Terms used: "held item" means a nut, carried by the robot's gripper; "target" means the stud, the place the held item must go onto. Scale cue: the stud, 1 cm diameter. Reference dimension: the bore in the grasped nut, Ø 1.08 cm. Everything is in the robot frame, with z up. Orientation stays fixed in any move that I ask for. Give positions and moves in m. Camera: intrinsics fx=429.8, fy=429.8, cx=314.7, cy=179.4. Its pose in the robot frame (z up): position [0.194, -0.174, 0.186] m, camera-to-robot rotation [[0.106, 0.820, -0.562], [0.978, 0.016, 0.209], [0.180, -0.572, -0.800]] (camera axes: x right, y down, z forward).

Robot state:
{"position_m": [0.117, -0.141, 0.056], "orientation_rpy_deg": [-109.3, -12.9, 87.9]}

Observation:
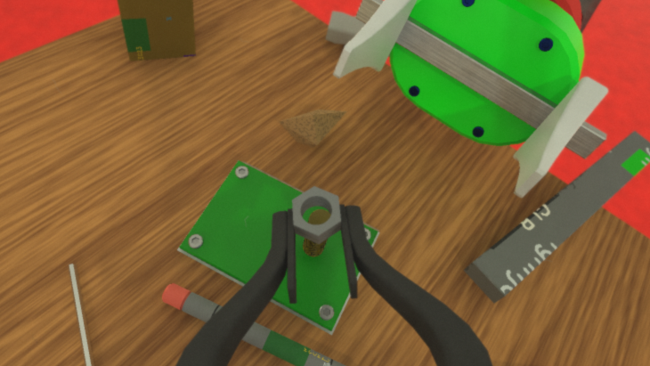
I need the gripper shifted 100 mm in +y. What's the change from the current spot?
[0.000, 0.100, 0.000]
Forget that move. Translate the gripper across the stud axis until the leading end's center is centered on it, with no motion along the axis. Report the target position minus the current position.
[-0.004, 0.003, 0.001]
